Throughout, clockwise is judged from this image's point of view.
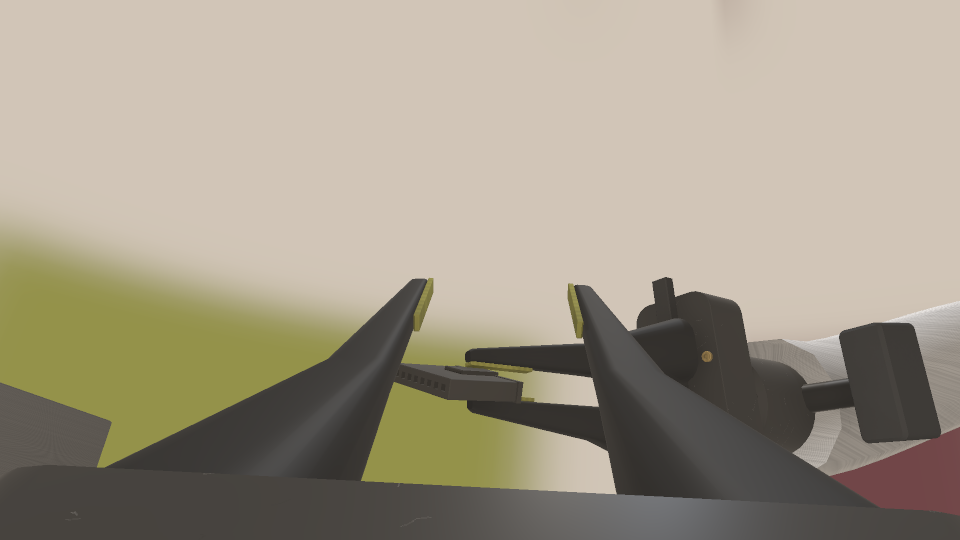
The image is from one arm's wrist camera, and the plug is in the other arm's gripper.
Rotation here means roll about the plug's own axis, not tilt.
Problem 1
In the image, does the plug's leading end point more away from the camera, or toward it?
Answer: toward
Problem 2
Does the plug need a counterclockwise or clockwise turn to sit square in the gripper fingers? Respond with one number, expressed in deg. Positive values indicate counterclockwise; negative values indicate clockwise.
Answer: 19
